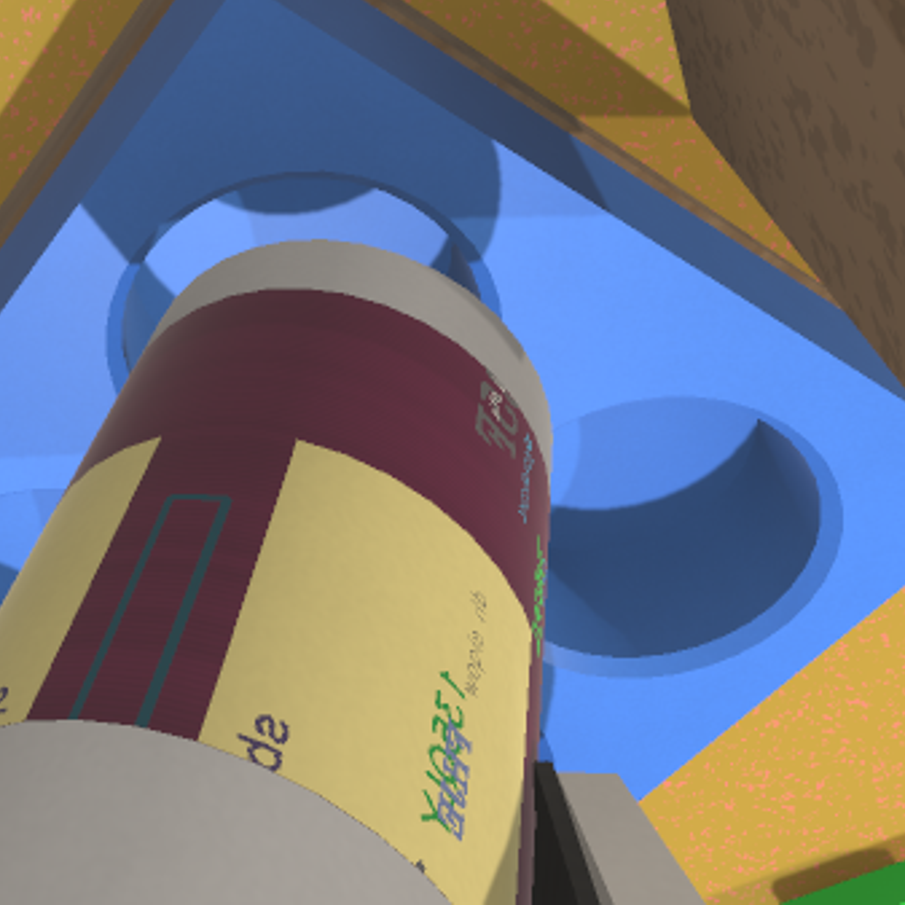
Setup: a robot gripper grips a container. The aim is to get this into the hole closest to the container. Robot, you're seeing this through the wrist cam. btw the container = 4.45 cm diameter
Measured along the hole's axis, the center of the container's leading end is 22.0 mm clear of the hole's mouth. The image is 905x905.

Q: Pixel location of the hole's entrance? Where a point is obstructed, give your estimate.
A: (302, 346)

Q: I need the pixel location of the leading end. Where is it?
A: (342, 407)

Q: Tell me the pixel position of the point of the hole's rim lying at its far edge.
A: (325, 486)

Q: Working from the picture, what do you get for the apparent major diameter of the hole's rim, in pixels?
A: 365 px

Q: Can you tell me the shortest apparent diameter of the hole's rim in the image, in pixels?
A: 301 px

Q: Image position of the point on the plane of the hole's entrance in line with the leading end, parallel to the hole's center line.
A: (323, 296)

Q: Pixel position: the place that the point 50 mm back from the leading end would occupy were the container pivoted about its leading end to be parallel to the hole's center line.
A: (416, 832)

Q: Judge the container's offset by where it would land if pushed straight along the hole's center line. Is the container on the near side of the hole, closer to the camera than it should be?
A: Yes

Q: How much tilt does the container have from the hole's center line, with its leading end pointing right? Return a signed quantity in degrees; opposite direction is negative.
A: +16

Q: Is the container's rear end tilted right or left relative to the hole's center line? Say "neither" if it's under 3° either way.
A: left

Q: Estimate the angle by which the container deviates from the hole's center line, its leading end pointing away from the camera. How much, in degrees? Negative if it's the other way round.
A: +3

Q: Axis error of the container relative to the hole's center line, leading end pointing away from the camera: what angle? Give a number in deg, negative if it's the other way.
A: +3
